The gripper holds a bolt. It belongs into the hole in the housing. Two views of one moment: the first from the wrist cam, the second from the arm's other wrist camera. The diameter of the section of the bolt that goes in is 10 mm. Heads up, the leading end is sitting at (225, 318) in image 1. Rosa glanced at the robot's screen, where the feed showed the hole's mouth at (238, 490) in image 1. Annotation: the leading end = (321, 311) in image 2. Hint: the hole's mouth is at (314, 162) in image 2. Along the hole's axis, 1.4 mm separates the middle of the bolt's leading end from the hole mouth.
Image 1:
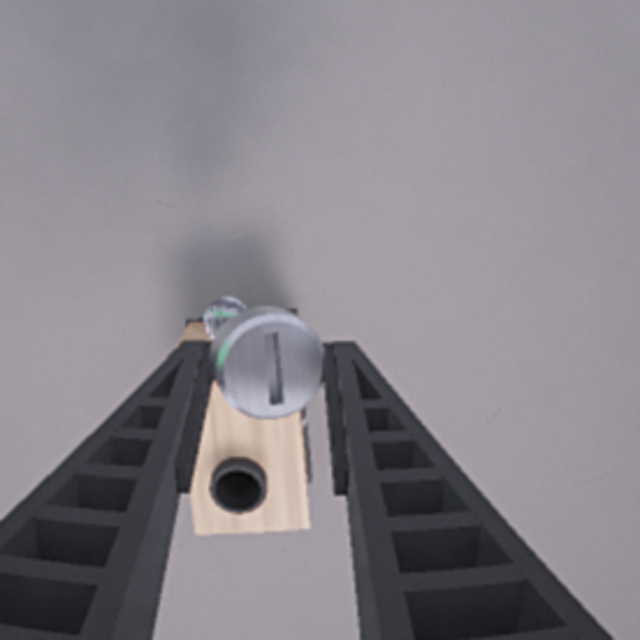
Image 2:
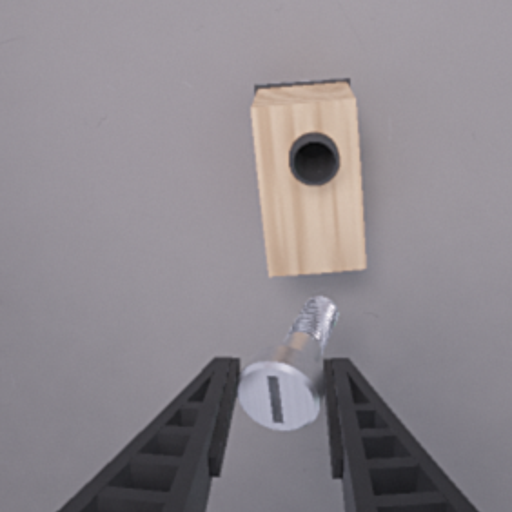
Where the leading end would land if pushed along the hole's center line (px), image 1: (226, 316)
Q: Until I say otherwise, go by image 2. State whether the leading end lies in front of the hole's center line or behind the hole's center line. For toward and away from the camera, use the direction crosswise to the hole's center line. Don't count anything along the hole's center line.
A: Behind
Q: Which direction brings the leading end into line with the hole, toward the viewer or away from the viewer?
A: Toward
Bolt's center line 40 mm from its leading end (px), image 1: (271, 367)
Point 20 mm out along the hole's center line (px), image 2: (316, 186)
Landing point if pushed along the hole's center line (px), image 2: (321, 309)
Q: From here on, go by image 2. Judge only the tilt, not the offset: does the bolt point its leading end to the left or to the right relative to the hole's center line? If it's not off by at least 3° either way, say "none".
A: Right
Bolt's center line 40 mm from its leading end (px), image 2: (277, 395)
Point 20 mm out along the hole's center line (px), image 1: (232, 529)
